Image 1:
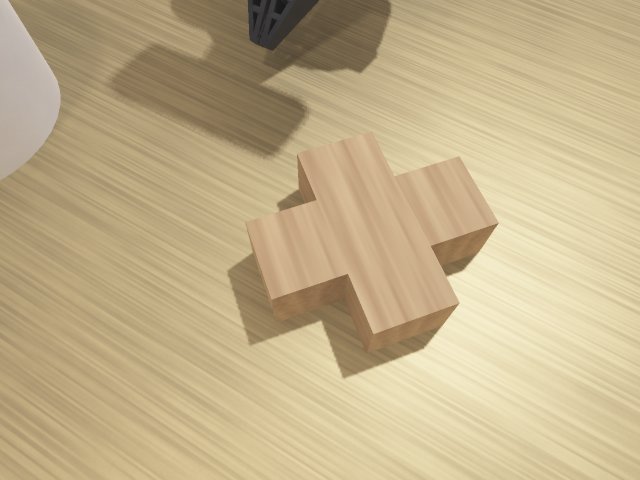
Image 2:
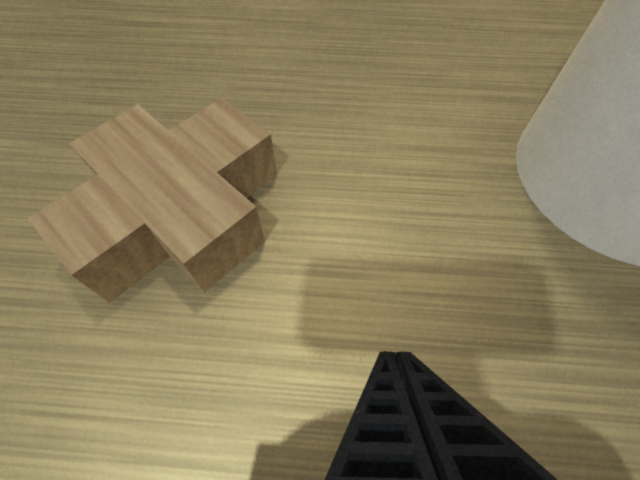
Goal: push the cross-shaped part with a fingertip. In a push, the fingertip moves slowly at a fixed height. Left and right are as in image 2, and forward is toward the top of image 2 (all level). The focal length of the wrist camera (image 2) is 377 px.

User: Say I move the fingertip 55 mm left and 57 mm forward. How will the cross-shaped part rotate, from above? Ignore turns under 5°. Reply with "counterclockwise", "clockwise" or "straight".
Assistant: counterclockwise
